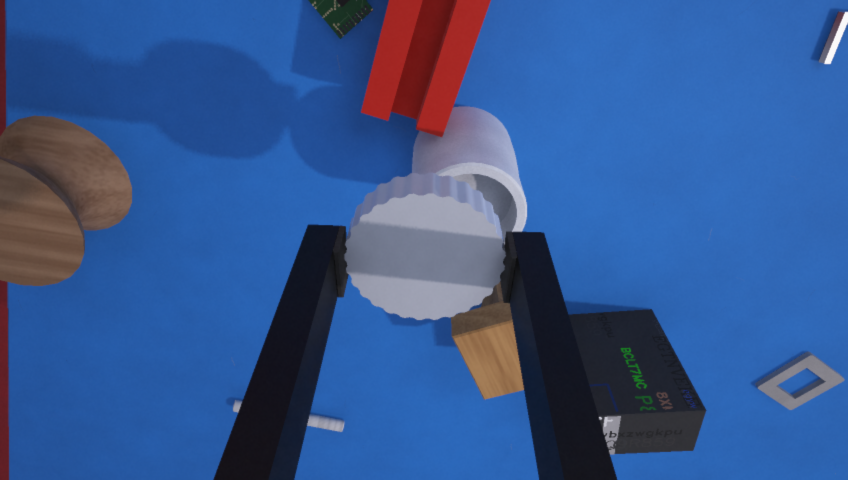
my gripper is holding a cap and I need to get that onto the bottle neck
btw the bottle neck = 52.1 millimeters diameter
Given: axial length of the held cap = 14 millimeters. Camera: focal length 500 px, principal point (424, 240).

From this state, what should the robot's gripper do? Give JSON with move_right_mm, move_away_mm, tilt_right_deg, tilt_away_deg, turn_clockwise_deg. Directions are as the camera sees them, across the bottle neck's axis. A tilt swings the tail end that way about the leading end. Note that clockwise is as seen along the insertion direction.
{"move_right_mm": 18.4, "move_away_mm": 10.5, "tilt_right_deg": 0, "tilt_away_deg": -3, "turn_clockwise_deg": 0}
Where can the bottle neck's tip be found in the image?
(469, 216)
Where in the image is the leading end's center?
(425, 239)
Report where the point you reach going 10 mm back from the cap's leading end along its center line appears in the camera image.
(424, 255)
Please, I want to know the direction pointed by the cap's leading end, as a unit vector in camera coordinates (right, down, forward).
[0.02, -0.59, 0.81]
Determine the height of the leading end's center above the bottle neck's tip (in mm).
33 mm
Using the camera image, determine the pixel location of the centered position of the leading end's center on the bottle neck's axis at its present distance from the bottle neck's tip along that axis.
(473, 259)
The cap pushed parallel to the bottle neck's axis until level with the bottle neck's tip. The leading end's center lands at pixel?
(426, 198)
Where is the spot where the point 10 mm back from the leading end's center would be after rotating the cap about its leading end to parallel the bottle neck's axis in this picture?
(424, 254)
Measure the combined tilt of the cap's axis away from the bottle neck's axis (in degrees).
3 degrees
